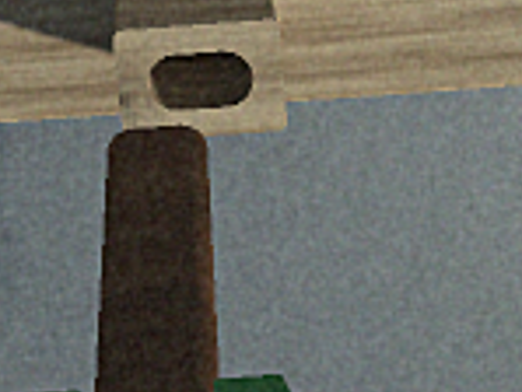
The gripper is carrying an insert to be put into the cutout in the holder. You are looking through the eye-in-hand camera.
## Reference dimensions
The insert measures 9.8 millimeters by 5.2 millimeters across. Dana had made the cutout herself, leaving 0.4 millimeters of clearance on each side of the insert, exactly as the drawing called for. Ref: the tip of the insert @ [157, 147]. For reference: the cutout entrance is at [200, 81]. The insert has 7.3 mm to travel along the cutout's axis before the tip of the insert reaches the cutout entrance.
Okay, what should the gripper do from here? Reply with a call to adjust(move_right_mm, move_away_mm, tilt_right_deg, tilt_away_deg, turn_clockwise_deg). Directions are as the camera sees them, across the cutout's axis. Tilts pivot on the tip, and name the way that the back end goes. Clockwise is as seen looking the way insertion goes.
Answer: adjust(4.6, -3.4, 1, -3, 1)
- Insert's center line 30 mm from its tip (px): [157, 335]
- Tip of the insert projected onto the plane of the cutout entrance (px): [156, 114]
